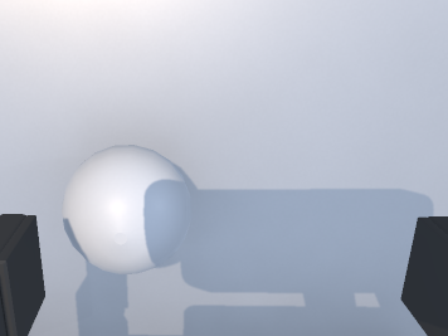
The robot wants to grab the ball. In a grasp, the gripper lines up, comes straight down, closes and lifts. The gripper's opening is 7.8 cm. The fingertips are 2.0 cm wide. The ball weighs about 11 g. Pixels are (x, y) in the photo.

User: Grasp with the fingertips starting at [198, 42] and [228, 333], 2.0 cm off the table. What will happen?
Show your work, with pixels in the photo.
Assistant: Way in: clear.
The fingers overlap it by 0.7 cm from their tips.
They only catch its edge, so the first finger pushes it aside.
Answer: A finger catches its edge, and pushes it aside.
